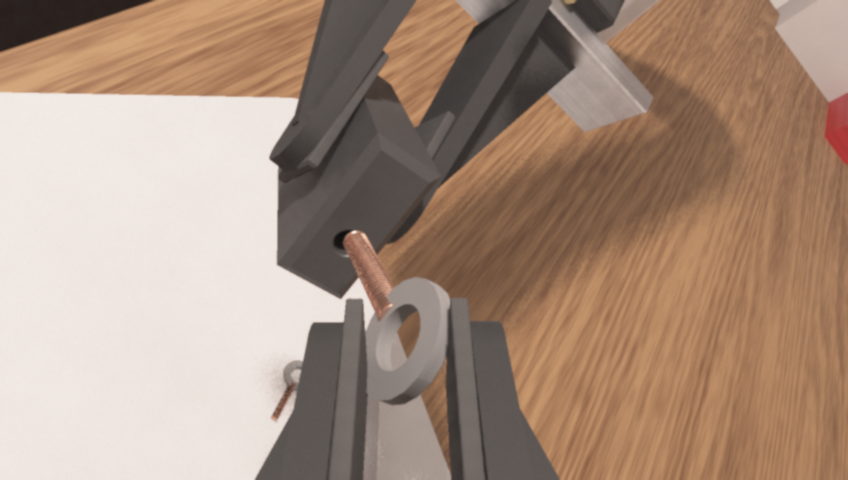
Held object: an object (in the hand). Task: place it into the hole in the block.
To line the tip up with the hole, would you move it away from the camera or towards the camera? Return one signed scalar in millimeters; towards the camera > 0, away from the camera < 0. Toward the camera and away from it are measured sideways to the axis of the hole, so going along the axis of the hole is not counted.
-3.1
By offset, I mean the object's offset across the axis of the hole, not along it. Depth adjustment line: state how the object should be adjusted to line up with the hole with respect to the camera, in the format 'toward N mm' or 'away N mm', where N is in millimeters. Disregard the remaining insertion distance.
away 3.1 mm
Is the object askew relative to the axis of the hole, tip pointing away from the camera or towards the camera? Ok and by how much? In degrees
1° towards
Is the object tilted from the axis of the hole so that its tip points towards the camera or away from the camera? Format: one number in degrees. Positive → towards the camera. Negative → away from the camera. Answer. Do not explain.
1
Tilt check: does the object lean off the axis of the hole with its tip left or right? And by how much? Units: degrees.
8° left
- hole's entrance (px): (347, 243)
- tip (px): (355, 241)
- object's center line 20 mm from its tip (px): (389, 309)
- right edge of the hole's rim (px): (361, 240)
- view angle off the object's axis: 31°
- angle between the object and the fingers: 20°
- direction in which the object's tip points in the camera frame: [-0.32, -0.46, 0.83]
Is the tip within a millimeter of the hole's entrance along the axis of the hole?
no
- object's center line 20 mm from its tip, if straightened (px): (369, 311)
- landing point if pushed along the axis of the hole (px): (352, 226)
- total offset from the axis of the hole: 3.3 mm
